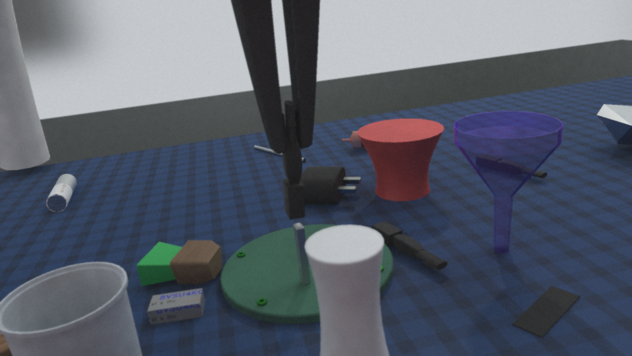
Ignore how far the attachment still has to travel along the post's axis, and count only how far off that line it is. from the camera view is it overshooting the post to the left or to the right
to the left

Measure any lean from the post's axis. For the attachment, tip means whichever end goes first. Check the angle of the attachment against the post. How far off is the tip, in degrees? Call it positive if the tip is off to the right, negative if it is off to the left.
-4°

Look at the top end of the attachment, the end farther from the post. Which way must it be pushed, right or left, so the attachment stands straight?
Left

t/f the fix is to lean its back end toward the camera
false

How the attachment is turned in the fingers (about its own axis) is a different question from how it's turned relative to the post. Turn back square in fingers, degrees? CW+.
-9°

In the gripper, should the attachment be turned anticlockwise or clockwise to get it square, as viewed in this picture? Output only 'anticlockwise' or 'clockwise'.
anticlockwise

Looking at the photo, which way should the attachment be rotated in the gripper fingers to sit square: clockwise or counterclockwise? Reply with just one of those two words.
counterclockwise
